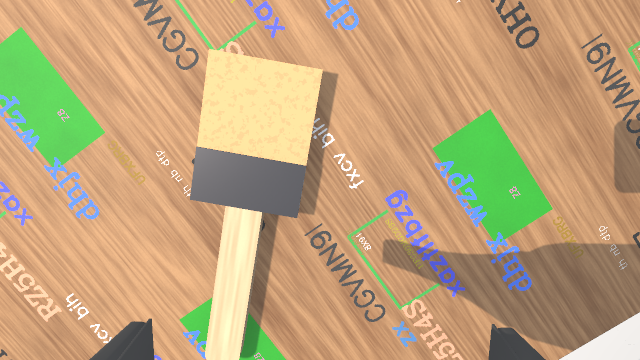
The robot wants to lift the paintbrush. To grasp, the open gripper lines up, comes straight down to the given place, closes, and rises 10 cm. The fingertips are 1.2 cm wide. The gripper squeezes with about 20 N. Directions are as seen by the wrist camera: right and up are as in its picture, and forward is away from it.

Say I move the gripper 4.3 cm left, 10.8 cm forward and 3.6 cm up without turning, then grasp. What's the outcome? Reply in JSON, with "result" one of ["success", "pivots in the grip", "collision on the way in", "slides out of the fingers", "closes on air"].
{"result": "success"}

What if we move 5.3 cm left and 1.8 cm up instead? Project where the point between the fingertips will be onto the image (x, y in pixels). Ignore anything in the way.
[108, 269]

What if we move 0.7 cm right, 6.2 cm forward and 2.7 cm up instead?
[339, 214]

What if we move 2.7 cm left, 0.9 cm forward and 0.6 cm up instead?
[218, 308]
